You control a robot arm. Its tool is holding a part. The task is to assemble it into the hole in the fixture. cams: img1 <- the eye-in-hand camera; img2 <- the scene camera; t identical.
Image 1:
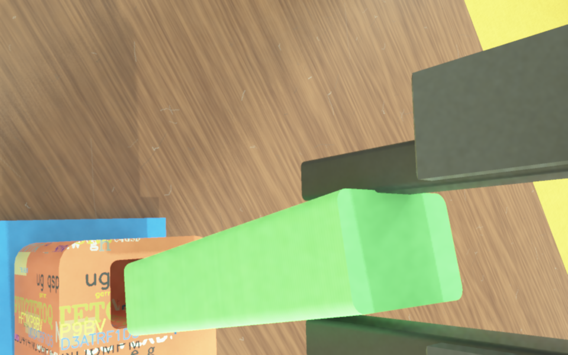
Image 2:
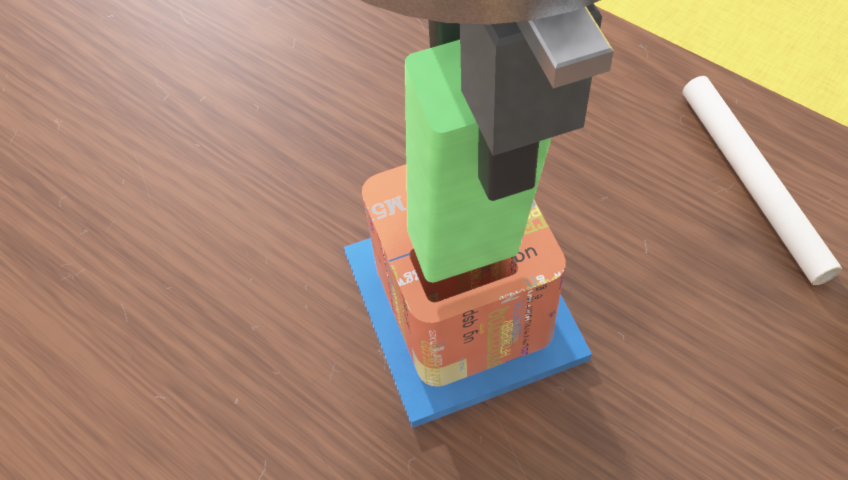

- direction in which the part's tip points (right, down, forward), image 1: [-0.61, 0.25, 0.75]
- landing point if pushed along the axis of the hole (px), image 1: (155, 292)
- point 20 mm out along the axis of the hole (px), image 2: (462, 232)
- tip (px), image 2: (463, 239)
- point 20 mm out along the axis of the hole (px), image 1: (183, 293)
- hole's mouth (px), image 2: (463, 261)
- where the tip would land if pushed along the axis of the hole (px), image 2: (463, 259)
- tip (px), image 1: (173, 294)
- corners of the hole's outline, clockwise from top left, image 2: (406, 250), (494, 220), (521, 272), (429, 304)

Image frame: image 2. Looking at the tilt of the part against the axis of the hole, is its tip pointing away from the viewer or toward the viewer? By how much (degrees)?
8 degrees away
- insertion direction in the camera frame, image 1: [-0.63, 0.10, 0.77]

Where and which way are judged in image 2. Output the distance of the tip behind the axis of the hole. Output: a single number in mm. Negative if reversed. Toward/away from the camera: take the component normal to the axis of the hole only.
1

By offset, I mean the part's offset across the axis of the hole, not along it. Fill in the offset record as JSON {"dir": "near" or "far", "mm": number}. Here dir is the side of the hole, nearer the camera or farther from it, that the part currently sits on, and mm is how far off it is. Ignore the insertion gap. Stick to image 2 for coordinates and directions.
{"dir": "far", "mm": 1}

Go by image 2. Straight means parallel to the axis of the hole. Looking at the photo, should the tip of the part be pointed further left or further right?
It should be pointed further right.

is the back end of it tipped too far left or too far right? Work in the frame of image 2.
right

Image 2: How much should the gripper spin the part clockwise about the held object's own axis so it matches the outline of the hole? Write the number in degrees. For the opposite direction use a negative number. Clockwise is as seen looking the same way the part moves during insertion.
-1

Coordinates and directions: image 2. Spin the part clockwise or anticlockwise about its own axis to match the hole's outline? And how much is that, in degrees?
1 degree anticlockwise
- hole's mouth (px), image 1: (156, 290)
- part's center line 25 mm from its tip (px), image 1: (210, 287)
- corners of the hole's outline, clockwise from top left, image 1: (109, 260), (197, 254), (198, 316), (110, 330)
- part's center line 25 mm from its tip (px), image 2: (467, 208)

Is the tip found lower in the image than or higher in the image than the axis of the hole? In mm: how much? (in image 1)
1 mm lower

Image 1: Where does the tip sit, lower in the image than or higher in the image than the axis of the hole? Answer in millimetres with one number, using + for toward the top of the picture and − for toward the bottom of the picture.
-1

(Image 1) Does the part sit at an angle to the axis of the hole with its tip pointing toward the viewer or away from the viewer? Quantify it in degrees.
2 degrees away

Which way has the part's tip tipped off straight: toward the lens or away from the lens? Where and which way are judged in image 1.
Away from the lens, by 2°.

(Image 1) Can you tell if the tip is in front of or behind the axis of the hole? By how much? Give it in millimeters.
0 mm

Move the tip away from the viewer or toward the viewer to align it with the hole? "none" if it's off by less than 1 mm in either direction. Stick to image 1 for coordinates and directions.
none
